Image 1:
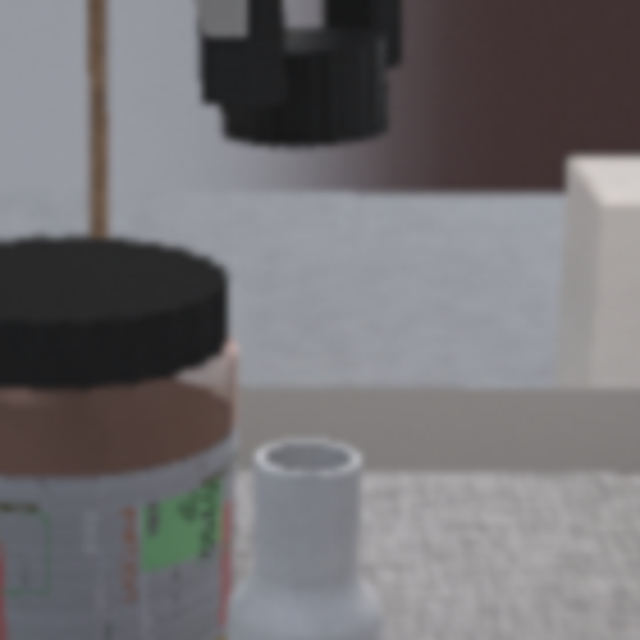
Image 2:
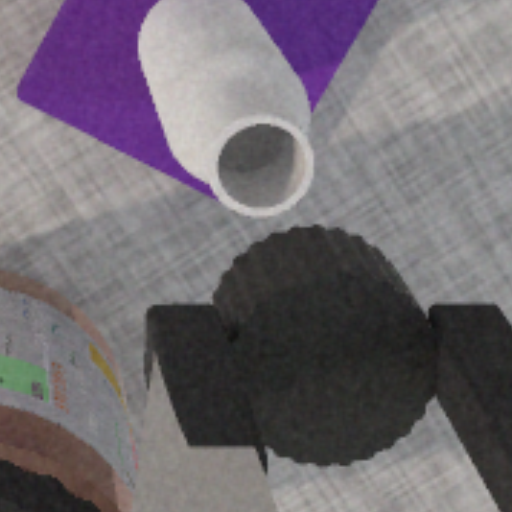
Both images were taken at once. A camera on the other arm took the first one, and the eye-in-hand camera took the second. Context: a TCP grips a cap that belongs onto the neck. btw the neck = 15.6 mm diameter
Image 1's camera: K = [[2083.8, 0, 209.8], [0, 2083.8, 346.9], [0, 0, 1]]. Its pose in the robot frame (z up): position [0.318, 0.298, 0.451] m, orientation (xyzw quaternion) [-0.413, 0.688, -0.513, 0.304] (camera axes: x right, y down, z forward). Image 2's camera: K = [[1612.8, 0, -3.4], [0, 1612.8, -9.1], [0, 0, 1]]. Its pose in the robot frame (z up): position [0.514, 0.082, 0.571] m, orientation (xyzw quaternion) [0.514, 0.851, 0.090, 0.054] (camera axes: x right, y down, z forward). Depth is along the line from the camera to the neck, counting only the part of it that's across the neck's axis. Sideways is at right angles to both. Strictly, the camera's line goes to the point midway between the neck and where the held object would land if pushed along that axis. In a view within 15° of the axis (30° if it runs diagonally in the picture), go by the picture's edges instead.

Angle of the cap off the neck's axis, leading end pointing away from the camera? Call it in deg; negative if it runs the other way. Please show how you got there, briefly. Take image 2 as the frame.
Leading end at [307, 318]
10 mm back along its center line: [327, 358]
If it were straight, that would be at [324, 355]
The difference has a component of 3.6 px away from the camera
At about 8.43 px/mm, that's 3.6 / 8.43 = 0.4 mm
Its tail end leans asin(0.4 / 10) = 2° that way, so its leading end points towards the camera
=> -2
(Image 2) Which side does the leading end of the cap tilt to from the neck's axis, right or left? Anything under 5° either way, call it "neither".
neither
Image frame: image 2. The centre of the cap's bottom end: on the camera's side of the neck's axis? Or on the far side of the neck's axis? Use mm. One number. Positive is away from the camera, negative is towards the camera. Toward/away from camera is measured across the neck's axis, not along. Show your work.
Image 2: leading end at [307, 318], neck at [261, 166]
Image 1: leading end at [304, 131], neck at [308, 457]
Let g be the gap along the axis, d the offset away from image 2's camera, and s the offset to the right in image 2
s ≈ -3.2 mm
In image 2 it looks 18.0 mm out along the axis: 0.35 g + 0.94 d + 0.02 s = 18.0
In image 1 it looks 45.5 mm out along the axis: 0.94 g + 0.03 d - 0.34 s = 45.5
Solving: g = 47.2 mm, d = 1.6 mm
=> 1.6
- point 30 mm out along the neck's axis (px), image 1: [312, 256]
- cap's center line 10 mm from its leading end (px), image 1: [302, 59]
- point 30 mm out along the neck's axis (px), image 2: [299, 241]
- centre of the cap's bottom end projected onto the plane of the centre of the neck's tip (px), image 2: [246, 185]
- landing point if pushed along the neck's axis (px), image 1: [298, 449]
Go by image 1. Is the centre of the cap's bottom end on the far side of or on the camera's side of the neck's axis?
far side
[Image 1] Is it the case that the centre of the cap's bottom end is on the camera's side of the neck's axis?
no
